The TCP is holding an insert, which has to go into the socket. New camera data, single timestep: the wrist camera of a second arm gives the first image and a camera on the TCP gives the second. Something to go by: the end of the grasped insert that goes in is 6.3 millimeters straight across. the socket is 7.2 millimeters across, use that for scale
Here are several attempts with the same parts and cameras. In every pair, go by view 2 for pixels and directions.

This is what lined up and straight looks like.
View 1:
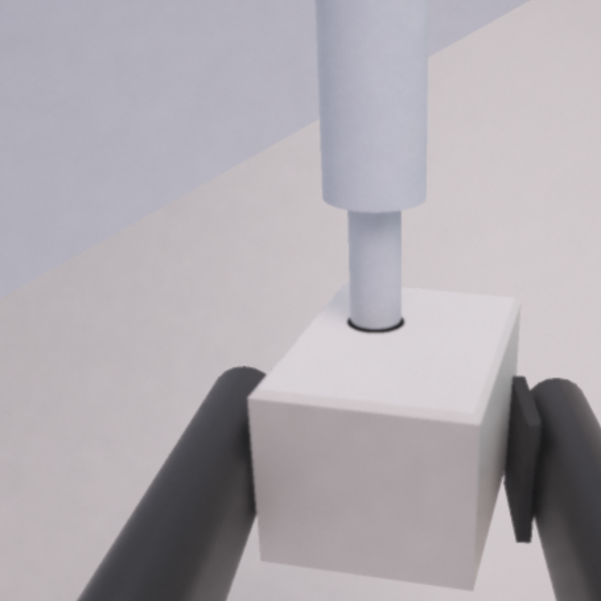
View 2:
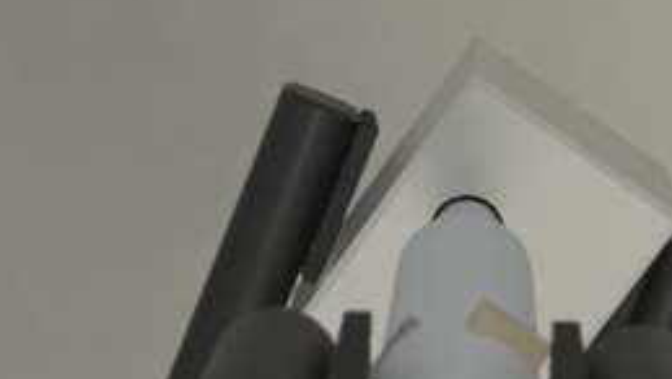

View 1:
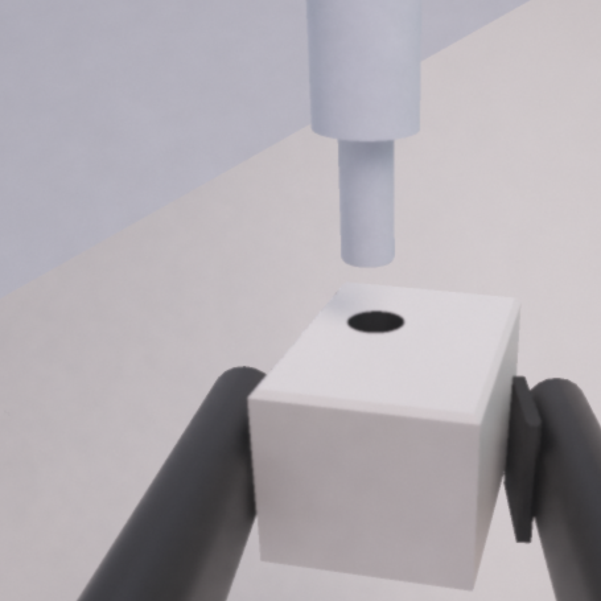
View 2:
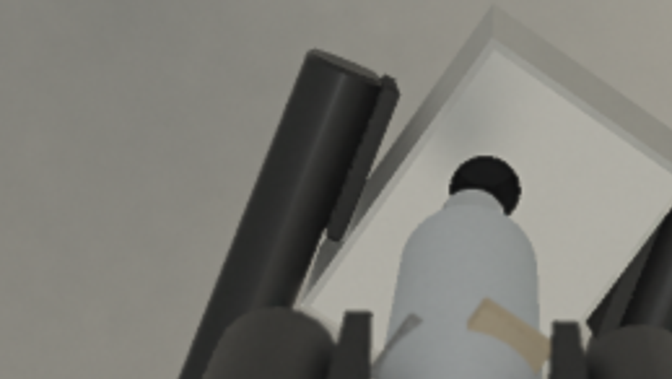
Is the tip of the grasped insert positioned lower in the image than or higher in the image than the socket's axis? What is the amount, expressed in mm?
lower, 1 mm
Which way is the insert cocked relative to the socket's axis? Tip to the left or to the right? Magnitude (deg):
0°
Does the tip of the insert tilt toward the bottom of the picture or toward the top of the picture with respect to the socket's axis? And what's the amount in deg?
up, 1°

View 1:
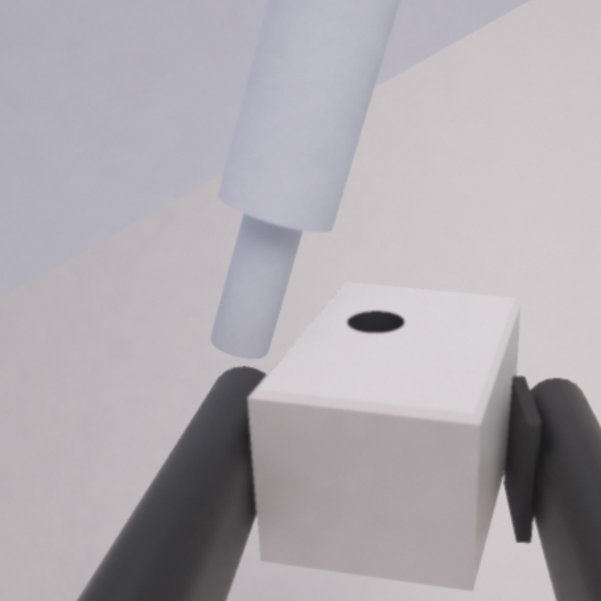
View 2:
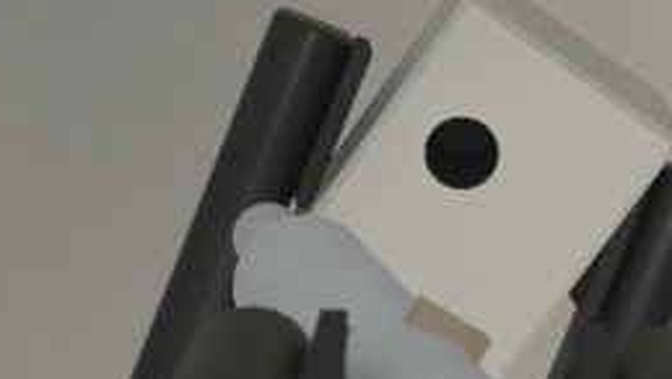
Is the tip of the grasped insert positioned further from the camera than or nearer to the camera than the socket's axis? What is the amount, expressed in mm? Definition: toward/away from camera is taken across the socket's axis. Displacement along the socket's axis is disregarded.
further, 12 mm
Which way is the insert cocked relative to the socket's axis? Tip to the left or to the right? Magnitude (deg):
left, 18°
